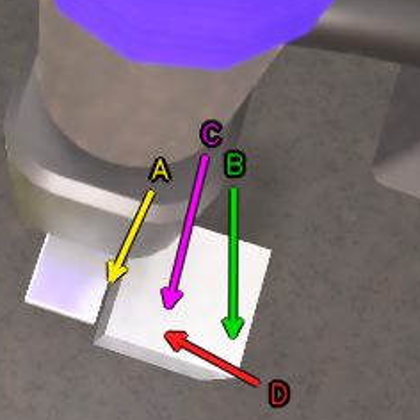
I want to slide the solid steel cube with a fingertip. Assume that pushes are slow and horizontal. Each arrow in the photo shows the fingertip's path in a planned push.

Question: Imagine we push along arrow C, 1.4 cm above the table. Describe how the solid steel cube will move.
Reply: It slides along with almost no turn.
